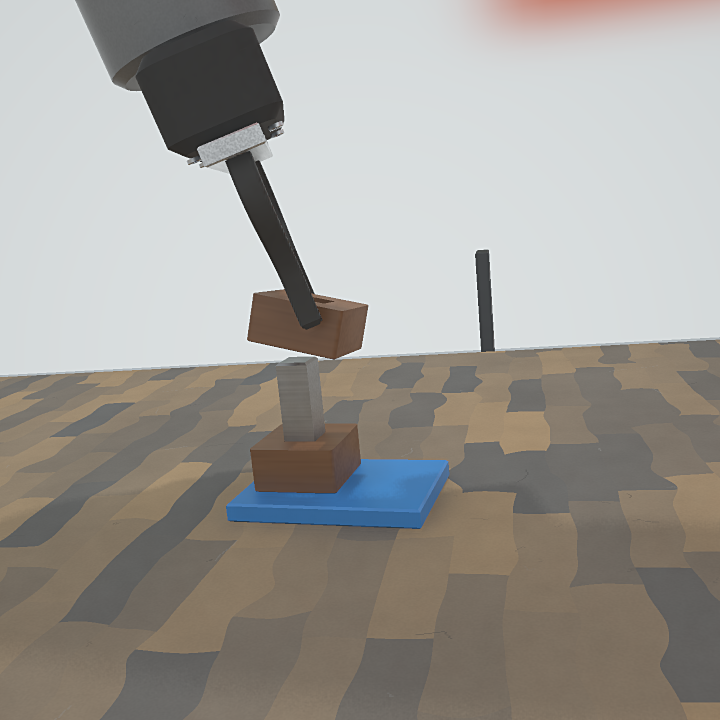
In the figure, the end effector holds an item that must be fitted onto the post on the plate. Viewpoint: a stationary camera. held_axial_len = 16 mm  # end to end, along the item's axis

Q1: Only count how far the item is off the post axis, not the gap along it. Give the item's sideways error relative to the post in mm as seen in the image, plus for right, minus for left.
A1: +3.9 mm
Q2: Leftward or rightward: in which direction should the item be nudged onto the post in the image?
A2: Leftward
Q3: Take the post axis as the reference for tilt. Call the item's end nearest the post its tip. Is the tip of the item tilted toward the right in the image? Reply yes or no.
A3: no
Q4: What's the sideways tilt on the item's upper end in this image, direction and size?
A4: Right, 14.5°
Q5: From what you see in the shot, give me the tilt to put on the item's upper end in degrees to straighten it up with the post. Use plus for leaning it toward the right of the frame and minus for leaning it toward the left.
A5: -14.5°
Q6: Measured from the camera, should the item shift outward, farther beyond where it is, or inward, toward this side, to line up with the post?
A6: Outward
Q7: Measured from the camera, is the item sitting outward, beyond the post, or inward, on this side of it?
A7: Inward
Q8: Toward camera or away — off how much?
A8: 13.5 mm toward the camera.
